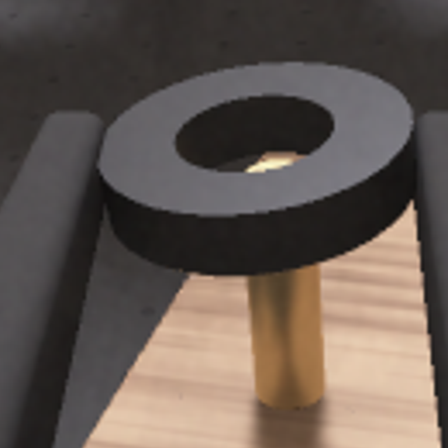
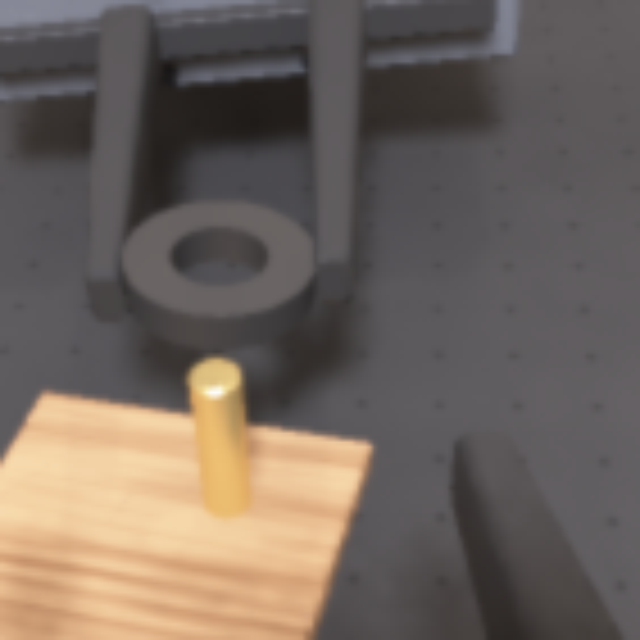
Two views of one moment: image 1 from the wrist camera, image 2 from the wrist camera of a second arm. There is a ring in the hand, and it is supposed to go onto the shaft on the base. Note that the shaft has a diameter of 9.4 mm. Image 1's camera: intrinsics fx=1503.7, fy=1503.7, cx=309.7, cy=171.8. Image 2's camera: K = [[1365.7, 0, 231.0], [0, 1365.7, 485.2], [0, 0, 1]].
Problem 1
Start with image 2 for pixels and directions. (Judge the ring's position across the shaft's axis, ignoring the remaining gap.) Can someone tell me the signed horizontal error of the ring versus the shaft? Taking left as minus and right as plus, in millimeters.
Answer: +2 mm
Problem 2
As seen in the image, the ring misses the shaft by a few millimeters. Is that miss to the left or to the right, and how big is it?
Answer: To the right, 2 mm
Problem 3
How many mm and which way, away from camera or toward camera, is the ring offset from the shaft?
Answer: 15 mm away from the camera.
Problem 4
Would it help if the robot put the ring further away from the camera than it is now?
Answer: No
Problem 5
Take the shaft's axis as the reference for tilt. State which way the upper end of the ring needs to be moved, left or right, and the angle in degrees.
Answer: Left, 4 degrees
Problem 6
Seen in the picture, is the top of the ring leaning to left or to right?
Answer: right
